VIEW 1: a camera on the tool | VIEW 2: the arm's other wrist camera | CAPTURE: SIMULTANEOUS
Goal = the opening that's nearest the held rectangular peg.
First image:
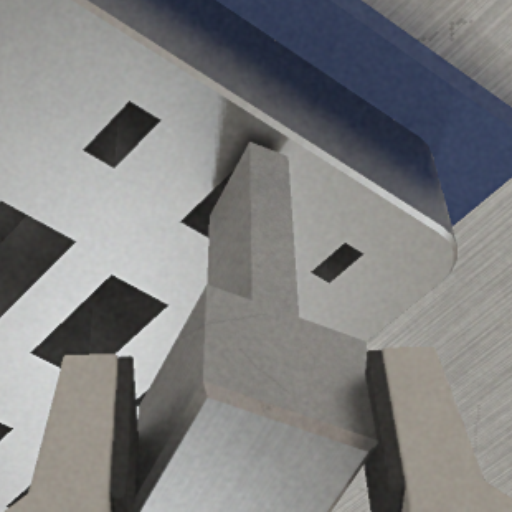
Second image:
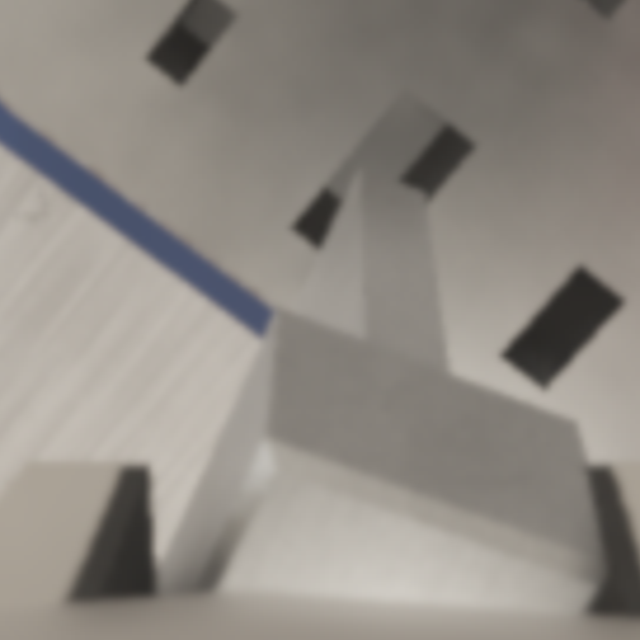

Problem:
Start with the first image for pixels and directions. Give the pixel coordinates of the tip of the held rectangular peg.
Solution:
(248, 186)
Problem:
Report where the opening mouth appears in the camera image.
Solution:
(234, 202)
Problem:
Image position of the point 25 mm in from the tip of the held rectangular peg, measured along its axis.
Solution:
(249, 296)
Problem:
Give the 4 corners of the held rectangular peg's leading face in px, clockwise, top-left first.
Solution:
(249, 141), (288, 156), (247, 230), (209, 216)
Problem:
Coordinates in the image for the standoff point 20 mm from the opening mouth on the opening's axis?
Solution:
(238, 298)
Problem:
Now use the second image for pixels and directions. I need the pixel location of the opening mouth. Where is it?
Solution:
(382, 187)
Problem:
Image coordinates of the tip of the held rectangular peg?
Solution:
(359, 250)
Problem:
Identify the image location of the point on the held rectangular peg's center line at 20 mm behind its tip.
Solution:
(361, 355)
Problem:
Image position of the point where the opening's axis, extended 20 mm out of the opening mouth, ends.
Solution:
(378, 253)
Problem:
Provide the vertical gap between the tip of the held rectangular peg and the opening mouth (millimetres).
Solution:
2.4
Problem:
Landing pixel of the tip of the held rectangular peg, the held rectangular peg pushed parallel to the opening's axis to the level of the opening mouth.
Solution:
(360, 242)
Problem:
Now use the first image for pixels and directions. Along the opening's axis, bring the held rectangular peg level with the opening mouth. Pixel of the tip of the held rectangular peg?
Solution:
(247, 176)
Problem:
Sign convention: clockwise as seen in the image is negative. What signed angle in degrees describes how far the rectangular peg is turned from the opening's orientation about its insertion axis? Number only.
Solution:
15
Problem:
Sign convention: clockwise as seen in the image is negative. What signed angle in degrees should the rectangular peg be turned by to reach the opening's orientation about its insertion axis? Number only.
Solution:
-15
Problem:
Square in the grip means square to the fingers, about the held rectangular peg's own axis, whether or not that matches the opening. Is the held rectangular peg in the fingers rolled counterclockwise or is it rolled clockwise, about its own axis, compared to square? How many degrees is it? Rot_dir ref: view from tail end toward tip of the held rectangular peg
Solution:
24 degrees clockwise
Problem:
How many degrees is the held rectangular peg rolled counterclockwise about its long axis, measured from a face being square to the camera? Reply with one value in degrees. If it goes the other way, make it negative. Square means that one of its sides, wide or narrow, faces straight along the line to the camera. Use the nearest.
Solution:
-25
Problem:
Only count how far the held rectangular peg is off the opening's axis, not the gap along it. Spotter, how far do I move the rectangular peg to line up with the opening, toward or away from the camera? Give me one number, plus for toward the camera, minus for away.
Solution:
-5.1 mm
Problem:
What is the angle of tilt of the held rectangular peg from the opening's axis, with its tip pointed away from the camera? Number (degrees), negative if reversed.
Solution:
+7
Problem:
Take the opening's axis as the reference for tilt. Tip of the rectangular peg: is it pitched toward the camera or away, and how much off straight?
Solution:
Away, 7°
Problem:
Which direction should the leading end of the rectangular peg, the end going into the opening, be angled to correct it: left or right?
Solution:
left
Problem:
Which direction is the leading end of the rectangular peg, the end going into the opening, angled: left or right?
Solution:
right
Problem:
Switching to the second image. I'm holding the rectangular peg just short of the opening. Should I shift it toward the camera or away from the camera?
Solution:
I should shift it toward the camera.
